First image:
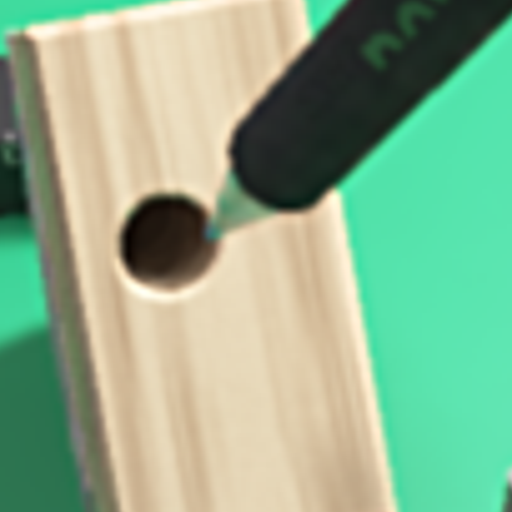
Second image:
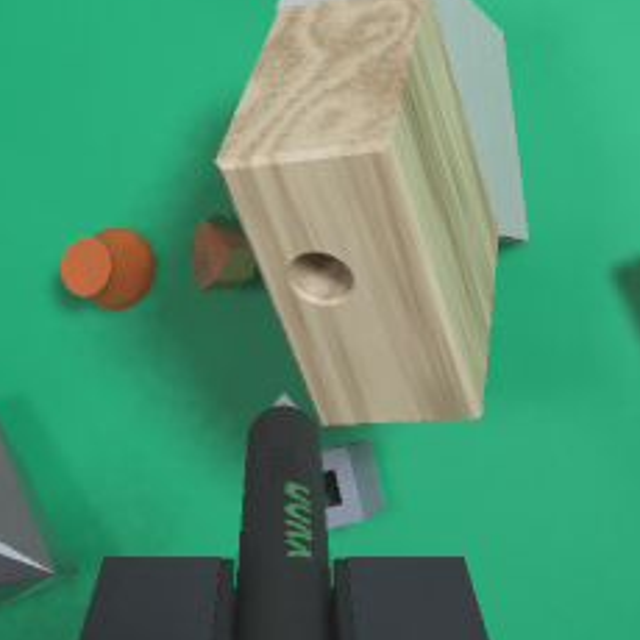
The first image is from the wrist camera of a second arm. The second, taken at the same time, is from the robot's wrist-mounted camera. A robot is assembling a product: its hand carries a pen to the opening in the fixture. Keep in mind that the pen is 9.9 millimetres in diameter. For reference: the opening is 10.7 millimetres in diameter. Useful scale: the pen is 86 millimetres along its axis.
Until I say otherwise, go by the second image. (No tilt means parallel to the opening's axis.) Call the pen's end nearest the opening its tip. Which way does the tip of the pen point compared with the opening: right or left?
Left
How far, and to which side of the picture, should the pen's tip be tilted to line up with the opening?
5° to the right
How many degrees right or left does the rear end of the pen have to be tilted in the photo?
5° left.
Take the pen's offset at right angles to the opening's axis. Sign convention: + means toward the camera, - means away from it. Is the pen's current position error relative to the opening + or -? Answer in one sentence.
The error is +.
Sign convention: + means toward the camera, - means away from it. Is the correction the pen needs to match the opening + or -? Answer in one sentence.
The correction is -.
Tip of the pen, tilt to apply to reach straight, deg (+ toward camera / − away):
31°
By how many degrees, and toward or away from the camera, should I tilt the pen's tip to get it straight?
31 degrees, toward the camera.
